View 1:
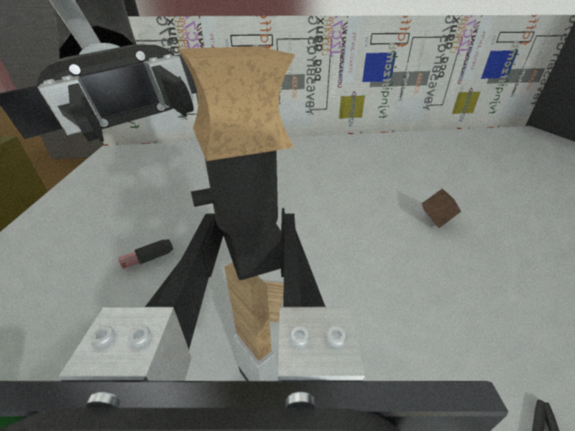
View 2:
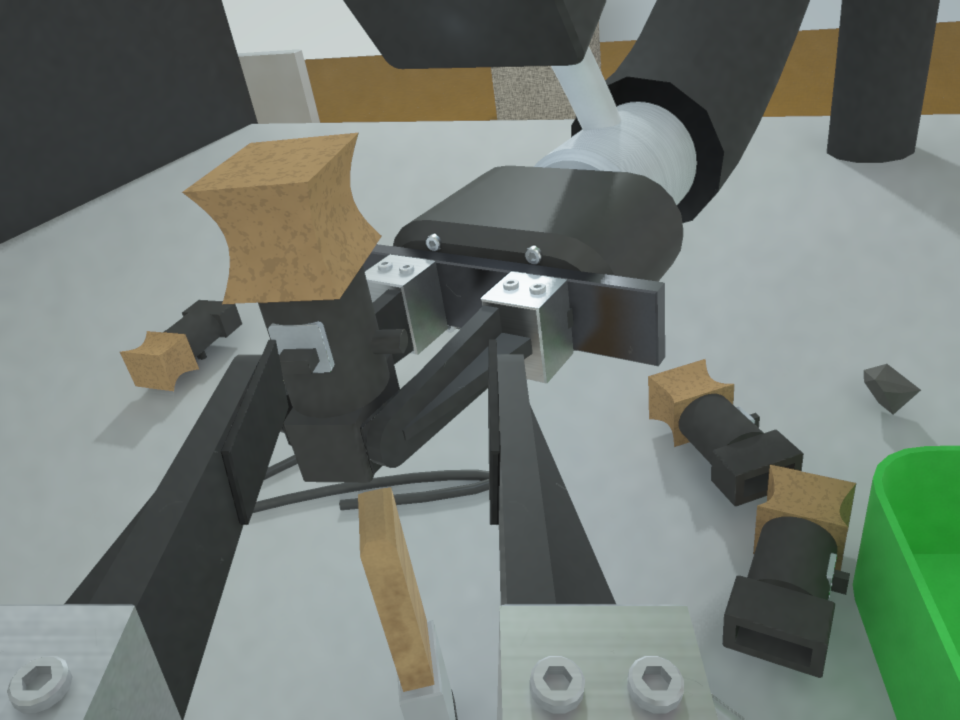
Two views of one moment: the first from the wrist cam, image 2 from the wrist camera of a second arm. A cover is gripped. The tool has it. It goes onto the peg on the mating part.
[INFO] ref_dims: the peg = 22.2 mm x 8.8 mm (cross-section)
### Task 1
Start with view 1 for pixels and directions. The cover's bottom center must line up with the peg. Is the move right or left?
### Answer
left

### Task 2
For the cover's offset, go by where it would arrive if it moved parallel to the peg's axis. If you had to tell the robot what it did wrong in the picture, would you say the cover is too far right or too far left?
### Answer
I'd say it's too far right.

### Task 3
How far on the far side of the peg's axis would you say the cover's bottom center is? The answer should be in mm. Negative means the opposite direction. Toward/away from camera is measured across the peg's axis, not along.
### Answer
-5.9

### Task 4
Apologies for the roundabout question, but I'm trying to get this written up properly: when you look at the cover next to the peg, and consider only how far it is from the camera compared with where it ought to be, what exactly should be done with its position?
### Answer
Move it farther from the camera

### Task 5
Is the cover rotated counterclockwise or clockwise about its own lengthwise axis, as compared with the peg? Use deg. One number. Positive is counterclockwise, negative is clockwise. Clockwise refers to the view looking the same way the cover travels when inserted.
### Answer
-18.9

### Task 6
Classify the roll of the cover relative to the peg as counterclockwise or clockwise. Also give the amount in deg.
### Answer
clockwise, 18.9°

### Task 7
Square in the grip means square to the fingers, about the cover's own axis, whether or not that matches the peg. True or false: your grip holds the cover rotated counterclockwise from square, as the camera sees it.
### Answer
True

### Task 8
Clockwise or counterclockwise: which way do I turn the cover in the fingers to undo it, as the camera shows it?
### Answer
clockwise

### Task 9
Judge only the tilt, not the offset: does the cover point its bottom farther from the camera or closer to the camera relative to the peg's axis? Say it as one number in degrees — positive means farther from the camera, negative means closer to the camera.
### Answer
0.5

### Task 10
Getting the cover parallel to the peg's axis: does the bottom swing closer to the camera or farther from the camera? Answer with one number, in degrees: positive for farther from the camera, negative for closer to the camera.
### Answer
-0.5
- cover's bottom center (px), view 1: (250, 249)
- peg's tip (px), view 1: (244, 272)
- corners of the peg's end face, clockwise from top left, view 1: (229, 264), (238, 259), (260, 280), (251, 286)
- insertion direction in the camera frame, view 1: [0.01, 0.83, 0.56]
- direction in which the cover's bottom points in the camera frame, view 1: [0.00, 0.82, 0.57]
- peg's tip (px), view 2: (374, 514)
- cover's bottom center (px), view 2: (356, 441)
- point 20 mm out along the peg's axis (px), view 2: (356, 452)
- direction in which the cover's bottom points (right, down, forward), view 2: [0.14, 0.84, 0.53]
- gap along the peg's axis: 18.1 mm
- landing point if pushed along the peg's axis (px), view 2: (372, 496)
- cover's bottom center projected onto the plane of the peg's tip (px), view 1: (253, 280)
